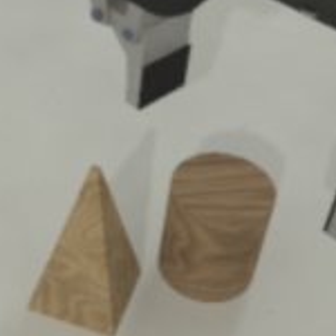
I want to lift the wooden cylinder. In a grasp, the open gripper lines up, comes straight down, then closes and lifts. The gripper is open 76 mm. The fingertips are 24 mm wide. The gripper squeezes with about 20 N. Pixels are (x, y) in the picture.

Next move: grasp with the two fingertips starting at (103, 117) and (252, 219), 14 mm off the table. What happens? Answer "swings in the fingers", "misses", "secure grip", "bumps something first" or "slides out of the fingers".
bumps something first
